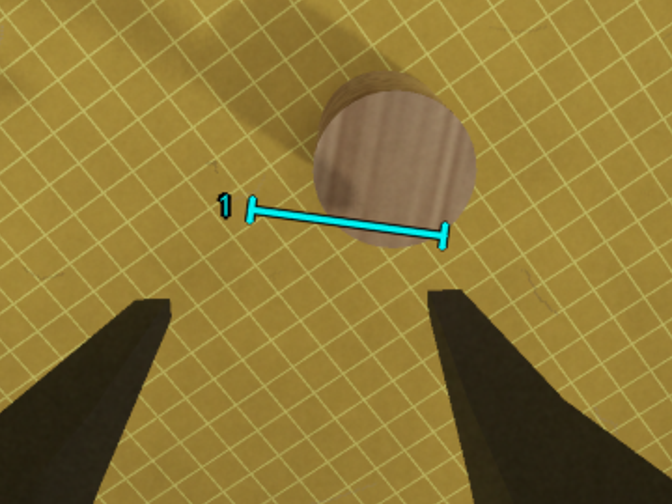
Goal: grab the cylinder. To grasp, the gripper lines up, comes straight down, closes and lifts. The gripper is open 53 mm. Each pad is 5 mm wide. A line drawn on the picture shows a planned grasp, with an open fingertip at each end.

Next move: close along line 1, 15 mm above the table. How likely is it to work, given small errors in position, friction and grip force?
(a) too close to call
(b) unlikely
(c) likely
b
